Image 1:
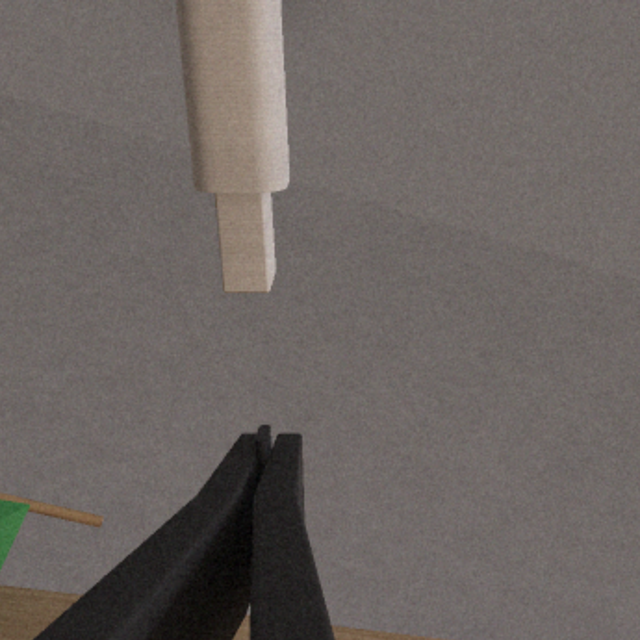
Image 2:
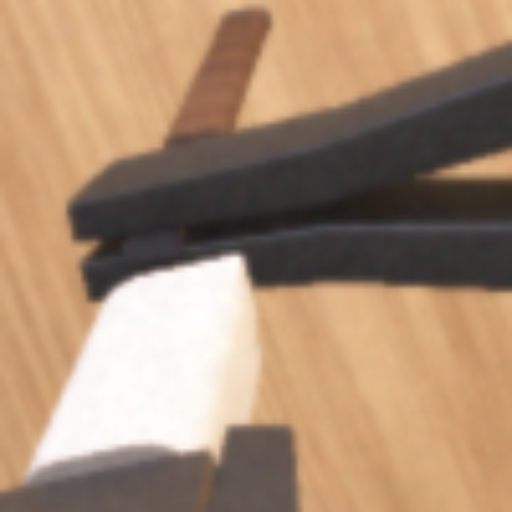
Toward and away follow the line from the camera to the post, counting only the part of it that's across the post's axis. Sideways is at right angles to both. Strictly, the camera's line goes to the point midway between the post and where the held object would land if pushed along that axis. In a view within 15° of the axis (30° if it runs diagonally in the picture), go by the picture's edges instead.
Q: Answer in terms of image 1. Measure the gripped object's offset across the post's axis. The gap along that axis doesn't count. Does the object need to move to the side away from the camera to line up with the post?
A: Yes
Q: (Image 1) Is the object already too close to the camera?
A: Yes
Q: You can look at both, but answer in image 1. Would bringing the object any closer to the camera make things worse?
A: Yes
